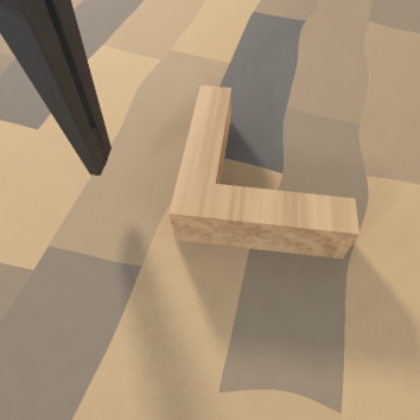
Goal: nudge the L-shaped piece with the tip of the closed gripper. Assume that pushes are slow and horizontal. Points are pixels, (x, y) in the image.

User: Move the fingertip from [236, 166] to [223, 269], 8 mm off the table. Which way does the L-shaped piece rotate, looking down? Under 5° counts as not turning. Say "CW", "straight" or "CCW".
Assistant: straight
